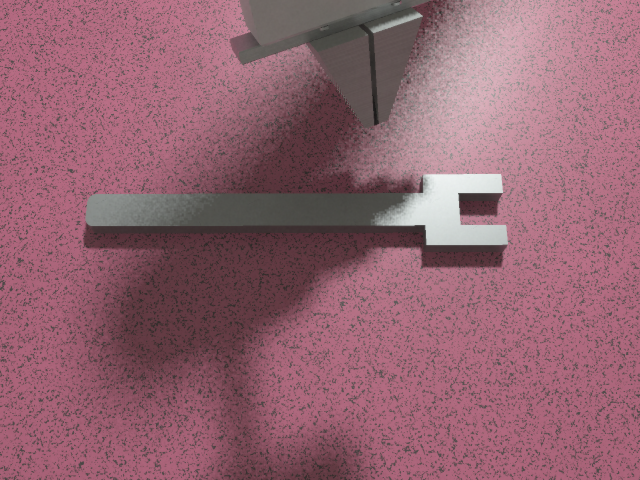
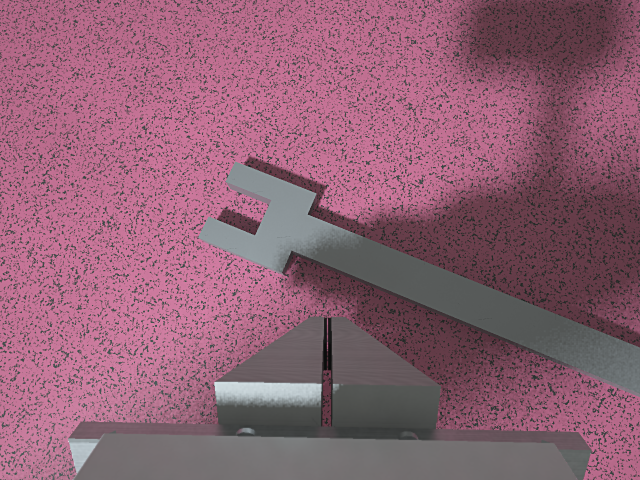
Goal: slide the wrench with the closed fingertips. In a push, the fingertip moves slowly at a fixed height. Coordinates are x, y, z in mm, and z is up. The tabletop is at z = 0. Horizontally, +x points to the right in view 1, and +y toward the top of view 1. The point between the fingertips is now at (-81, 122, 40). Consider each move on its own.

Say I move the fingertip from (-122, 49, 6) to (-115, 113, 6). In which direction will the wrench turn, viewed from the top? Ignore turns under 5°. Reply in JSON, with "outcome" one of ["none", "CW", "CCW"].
{"outcome": "CW"}

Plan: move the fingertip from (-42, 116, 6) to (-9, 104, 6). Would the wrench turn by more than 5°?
No.

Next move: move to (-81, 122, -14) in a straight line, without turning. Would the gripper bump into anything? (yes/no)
yes
